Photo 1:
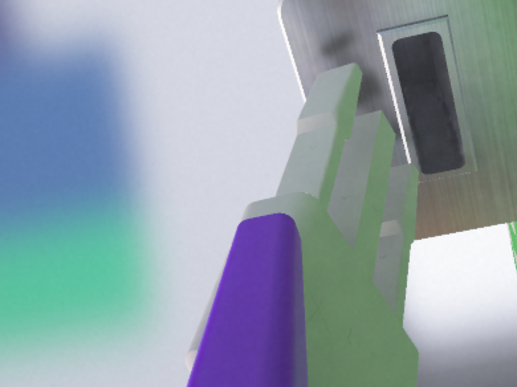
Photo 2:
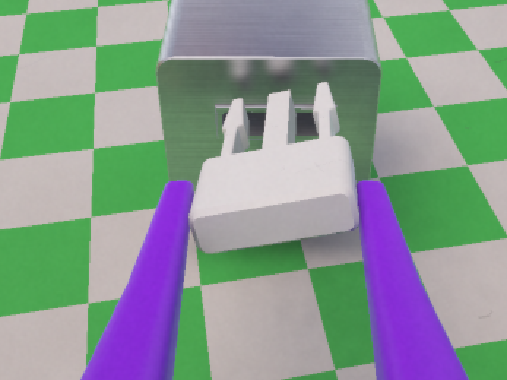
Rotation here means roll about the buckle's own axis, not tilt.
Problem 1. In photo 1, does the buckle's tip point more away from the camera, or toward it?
Away
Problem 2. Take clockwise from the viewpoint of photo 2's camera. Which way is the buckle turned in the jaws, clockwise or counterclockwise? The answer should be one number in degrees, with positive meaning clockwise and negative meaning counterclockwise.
-13
